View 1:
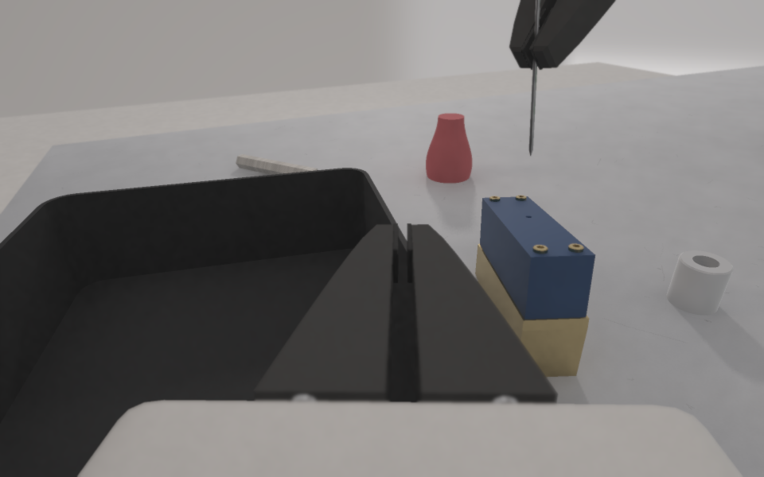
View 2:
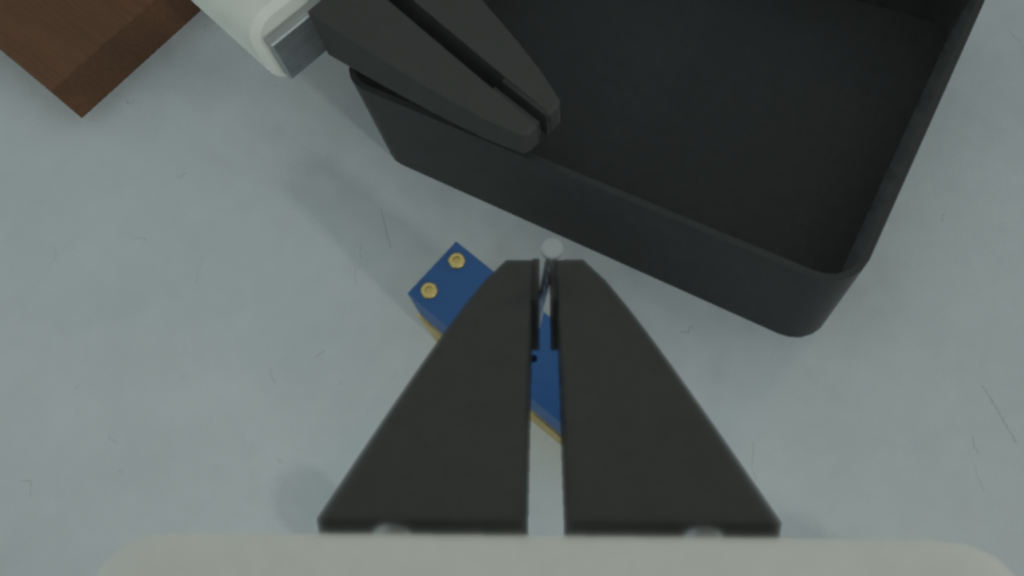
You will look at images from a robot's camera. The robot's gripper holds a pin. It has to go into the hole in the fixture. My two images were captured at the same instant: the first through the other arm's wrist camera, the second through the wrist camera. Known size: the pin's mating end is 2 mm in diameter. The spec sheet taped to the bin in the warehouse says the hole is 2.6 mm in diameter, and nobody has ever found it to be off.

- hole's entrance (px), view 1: (528, 216)
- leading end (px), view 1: (530, 156)
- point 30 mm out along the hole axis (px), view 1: (534, 155)
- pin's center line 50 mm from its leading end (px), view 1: (536, 39)
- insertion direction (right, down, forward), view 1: [0.02, 0.93, 0.36]
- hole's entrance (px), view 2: (533, 358)
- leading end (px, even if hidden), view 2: (535, 332)
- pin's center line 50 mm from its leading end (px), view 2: (545, 282)
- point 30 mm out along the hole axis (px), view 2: (531, 336)
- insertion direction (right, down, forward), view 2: [0.04, 0.32, 0.95]
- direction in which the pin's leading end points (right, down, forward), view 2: [-0.02, 0.30, 0.95]
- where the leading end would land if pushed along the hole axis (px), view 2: (536, 354)
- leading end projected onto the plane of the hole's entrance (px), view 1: (525, 216)
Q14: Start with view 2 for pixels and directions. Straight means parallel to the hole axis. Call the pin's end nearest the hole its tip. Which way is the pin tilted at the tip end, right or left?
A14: Left
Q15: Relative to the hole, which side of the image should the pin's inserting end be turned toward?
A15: Right
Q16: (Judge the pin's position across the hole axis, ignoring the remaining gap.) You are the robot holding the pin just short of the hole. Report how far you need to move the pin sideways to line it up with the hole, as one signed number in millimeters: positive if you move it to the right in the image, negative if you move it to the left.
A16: -1.1 mm
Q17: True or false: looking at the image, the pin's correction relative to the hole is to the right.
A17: False
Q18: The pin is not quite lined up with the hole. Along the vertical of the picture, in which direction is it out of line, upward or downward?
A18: Upward
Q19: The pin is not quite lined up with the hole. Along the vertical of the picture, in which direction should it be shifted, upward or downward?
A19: Downward
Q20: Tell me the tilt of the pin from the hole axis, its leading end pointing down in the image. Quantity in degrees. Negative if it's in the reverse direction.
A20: -1
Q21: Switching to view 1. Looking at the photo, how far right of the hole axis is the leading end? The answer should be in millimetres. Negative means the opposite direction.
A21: -1.6
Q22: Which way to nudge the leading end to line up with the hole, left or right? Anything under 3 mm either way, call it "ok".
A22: ok
